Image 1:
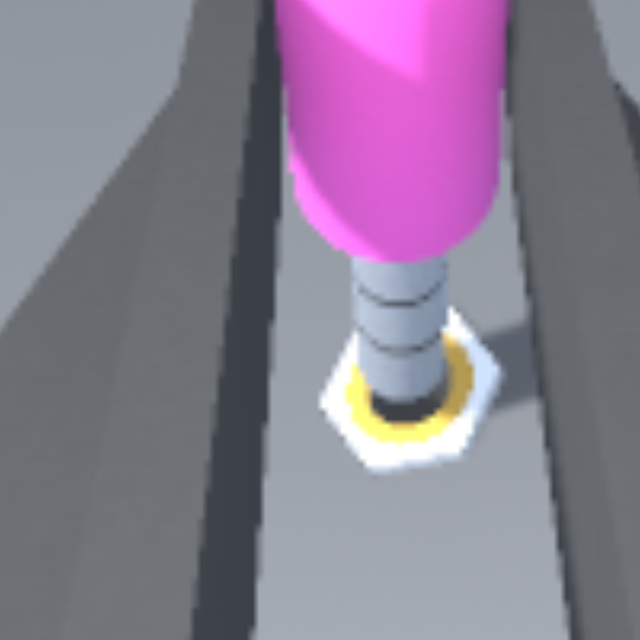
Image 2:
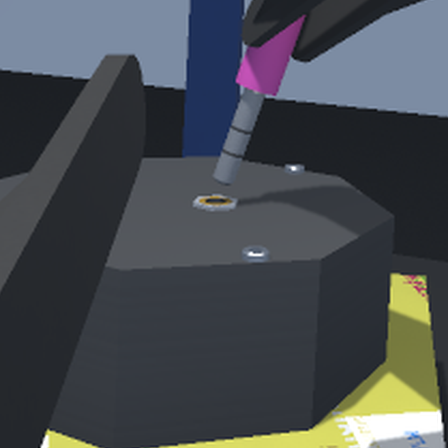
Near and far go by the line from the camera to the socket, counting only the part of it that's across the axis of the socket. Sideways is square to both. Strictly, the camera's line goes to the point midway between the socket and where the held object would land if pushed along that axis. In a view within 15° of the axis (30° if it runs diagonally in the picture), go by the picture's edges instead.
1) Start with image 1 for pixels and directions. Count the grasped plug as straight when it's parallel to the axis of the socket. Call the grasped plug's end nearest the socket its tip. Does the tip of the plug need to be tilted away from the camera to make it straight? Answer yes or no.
no
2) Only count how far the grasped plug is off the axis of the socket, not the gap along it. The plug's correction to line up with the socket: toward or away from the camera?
Away
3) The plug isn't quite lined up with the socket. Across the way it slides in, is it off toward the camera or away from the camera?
toward
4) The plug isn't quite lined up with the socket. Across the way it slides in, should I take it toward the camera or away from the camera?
away
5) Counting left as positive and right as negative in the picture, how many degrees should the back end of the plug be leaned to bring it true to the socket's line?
11°
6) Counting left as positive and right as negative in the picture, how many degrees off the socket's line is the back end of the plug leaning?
-11°
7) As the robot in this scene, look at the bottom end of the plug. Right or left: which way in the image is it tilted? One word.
left
